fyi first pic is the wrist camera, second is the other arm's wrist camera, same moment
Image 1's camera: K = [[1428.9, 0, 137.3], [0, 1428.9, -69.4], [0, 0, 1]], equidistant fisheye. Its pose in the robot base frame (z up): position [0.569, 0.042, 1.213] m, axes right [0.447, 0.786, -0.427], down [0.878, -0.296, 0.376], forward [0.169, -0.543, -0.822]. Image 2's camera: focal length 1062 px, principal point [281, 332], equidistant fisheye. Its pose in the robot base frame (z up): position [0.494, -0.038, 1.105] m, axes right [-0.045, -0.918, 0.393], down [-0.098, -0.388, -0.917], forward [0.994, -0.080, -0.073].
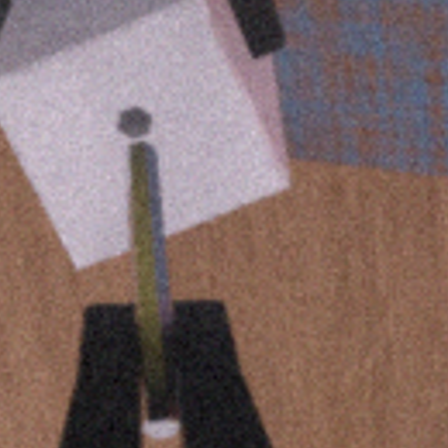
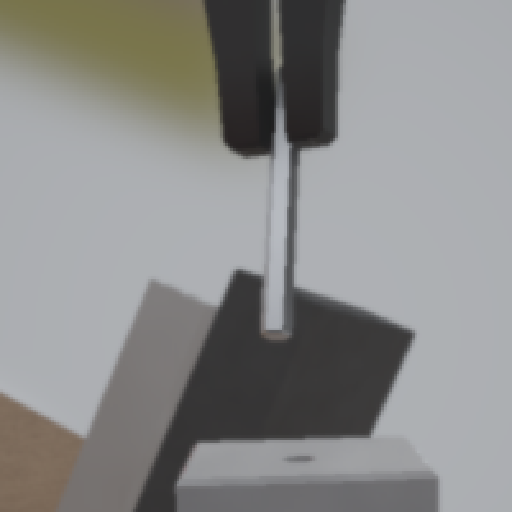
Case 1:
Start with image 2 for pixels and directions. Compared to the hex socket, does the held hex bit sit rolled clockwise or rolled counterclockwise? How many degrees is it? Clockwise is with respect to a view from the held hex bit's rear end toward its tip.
Can't tell exactly from this view: somewhere between 34.0° clockwise and 6.0° clockwise. A closer look or another angle would help.
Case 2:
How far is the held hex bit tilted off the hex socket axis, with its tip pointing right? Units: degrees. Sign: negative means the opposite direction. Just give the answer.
-4.0
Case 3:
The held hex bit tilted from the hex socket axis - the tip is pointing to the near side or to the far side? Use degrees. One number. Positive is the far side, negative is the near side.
-21.5
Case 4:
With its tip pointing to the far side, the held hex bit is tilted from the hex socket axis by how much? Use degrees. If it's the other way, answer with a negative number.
-21.5
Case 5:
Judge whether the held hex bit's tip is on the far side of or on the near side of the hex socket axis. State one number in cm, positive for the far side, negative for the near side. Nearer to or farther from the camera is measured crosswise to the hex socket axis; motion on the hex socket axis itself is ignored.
-0.21
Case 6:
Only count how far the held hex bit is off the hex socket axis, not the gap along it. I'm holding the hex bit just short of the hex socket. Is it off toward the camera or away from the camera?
It's off toward the camera.
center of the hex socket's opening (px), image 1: [134, 122]
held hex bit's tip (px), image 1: [140, 151]
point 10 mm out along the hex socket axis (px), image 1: [131, 157]
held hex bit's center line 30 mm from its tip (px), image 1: [157, 376]
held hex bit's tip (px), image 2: [276, 336]
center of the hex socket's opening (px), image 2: [299, 458]
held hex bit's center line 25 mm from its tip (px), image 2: [285, 145]
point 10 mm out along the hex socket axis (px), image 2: [296, 375]
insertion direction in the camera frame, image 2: [0.03, 1.00, 0.05]
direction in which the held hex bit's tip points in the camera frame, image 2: [-0.04, 0.95, -0.32]
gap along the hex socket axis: 1.47 cm
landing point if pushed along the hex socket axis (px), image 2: [280, 462]
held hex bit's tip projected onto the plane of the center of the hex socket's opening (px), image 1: [144, 100]
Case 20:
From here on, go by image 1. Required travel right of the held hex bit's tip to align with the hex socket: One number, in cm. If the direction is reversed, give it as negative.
-0.09
